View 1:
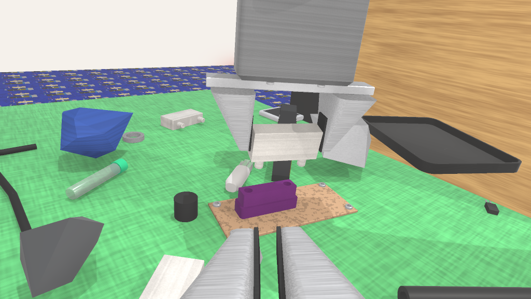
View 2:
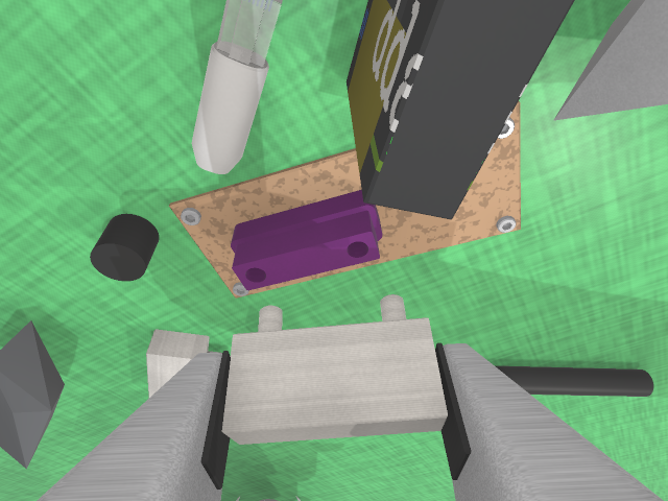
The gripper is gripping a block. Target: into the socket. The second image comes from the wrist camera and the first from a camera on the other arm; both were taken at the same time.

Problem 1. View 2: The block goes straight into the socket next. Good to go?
No. Swing the block's rear end 11° towards the camera, pivoting on its leading end. Turn it 11° counterclockwise, as seen from its rear end. Shift the block 7.5 mm left and 1.0 mm away from the camera. Then slide it straight in.

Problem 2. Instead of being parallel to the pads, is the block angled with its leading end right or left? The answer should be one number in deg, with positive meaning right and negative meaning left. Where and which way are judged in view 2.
0

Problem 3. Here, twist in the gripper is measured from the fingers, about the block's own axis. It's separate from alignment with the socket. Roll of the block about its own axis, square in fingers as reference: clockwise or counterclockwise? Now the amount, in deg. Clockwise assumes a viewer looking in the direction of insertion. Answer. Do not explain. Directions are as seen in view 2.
Counterclockwise, 5°

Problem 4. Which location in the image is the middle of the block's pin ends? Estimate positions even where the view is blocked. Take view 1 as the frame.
[280, 165]

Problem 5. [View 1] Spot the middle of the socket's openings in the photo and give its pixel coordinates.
[268, 186]

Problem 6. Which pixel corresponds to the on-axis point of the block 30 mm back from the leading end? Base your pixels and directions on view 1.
[286, 132]

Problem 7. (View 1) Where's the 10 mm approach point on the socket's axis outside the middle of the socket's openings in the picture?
[269, 175]

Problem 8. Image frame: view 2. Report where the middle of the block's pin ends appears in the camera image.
[330, 304]

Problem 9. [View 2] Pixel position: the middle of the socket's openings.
[305, 262]

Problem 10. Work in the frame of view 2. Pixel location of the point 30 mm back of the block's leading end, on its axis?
[335, 416]

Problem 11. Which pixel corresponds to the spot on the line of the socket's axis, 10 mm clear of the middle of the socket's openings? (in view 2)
[304, 286]

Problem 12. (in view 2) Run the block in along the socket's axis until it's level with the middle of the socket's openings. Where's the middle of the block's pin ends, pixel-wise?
[329, 260]

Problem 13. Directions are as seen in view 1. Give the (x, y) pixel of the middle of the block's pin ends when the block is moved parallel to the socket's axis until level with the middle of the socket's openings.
[277, 186]
